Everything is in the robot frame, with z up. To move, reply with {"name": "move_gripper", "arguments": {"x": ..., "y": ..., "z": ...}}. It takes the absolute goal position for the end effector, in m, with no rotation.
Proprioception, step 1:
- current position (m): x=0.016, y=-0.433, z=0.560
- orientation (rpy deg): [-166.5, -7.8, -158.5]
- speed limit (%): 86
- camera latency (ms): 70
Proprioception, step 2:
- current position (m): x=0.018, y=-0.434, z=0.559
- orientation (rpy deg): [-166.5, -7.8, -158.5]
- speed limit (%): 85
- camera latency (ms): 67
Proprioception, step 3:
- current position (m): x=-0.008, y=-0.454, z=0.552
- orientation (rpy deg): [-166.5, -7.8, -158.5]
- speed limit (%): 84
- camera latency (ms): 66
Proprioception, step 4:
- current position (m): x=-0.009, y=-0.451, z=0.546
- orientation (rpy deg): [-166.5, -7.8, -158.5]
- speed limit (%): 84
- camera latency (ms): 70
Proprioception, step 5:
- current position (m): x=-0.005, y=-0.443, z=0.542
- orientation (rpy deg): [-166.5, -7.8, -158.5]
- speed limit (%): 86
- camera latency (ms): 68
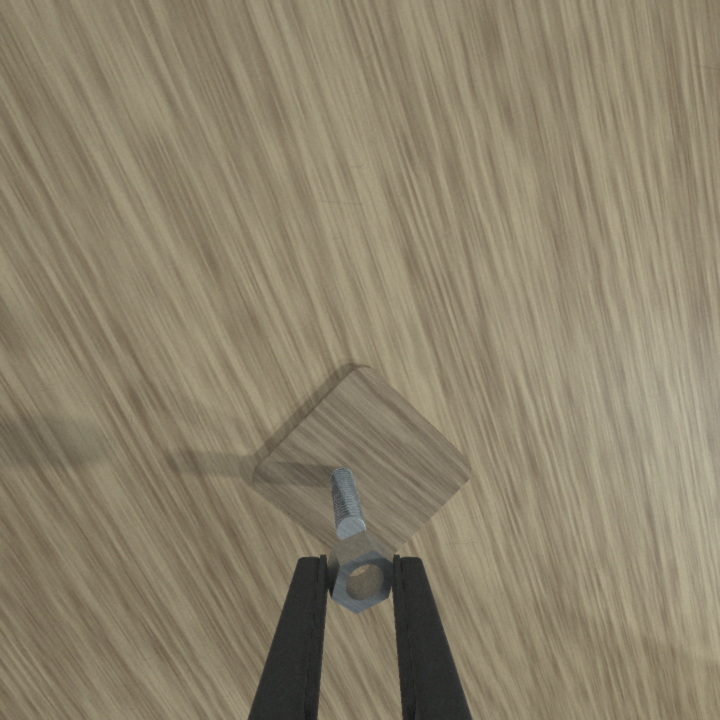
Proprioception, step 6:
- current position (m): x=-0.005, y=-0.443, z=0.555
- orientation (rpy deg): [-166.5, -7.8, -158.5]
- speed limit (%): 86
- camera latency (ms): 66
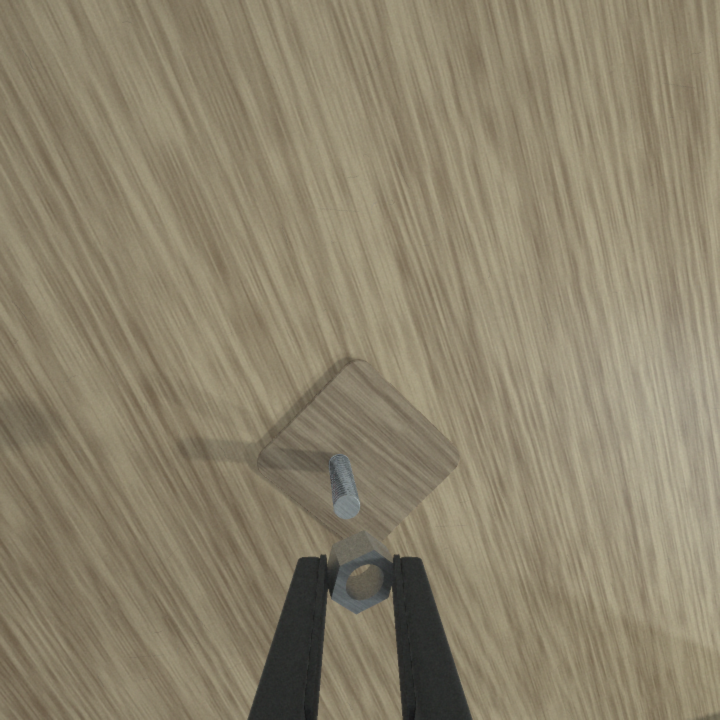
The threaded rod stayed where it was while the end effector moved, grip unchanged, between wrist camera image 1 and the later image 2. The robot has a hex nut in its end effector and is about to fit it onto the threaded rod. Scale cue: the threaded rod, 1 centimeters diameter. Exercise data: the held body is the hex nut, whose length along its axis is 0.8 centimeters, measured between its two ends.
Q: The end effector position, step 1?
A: x=0.016, y=-0.433, z=0.560
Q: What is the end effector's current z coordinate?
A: 0.555 m
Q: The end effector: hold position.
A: {"name": "move_gripper", "arguments": {"x": -0.005, "y": -0.443, "z": 0.555}}
